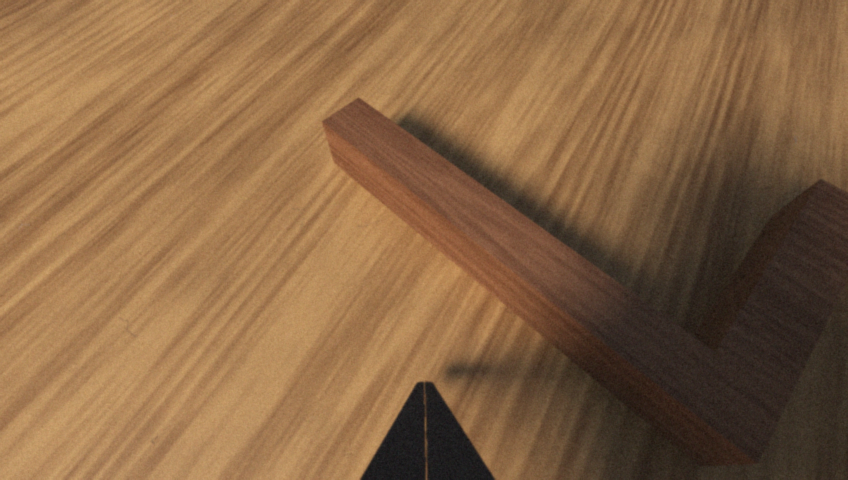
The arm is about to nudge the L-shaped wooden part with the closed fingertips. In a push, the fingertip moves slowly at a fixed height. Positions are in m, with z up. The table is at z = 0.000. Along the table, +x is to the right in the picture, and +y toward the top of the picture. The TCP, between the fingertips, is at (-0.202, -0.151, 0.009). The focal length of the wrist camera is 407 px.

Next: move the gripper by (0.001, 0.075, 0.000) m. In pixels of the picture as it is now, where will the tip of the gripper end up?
(427, 182)

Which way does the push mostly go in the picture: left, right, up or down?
up

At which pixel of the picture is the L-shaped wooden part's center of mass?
(590, 264)

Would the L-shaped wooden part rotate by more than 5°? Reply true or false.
true

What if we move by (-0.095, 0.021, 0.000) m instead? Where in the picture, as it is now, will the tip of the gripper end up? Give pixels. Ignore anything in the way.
(121, 319)

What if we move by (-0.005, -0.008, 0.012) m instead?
(404, 412)

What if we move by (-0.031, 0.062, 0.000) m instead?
(338, 211)
